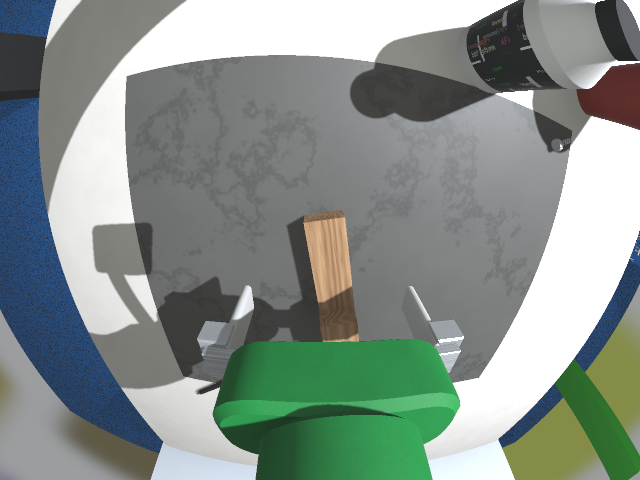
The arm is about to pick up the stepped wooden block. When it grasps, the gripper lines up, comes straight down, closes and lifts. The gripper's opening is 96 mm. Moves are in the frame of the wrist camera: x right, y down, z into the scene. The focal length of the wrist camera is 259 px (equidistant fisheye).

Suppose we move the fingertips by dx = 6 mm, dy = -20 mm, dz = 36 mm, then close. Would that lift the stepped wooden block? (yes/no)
yes

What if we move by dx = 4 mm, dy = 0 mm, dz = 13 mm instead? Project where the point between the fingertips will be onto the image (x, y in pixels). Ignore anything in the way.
(334, 295)
